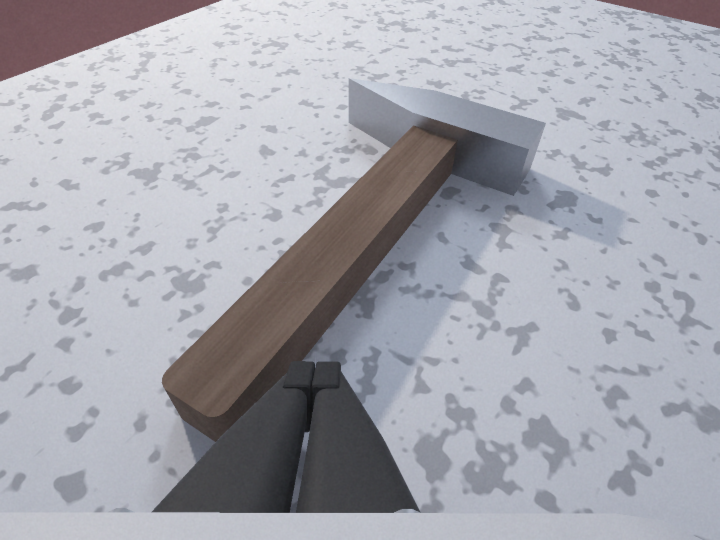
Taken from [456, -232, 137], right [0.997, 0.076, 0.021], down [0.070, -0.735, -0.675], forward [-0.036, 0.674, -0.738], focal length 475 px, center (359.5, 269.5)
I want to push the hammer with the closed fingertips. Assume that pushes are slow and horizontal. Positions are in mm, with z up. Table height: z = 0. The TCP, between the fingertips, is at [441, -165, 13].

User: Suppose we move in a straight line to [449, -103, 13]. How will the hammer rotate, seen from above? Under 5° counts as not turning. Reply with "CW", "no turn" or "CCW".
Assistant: CW

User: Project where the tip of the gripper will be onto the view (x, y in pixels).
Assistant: [360, 237]

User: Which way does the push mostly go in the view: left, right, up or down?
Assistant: up

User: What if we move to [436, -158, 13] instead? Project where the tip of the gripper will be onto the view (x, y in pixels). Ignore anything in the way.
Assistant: [303, 360]
